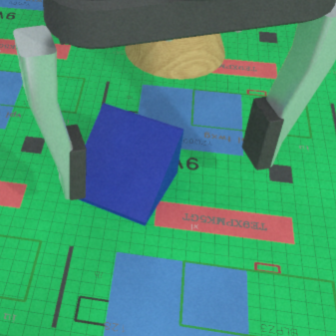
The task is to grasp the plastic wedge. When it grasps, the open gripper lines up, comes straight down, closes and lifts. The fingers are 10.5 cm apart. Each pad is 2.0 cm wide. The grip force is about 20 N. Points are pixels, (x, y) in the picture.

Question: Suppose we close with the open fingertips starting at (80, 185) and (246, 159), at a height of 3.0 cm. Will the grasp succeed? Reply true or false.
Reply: false
